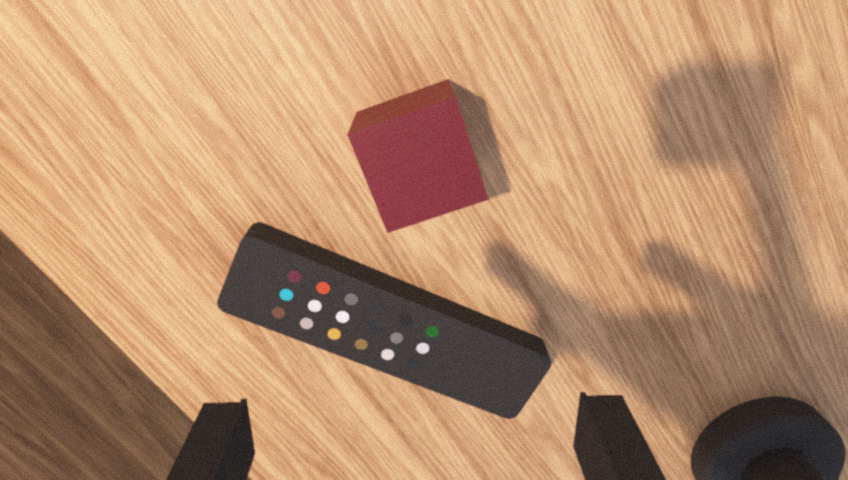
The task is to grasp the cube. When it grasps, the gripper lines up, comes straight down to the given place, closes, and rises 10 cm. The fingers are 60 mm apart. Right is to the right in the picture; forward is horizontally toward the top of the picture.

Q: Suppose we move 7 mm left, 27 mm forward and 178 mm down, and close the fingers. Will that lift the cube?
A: No
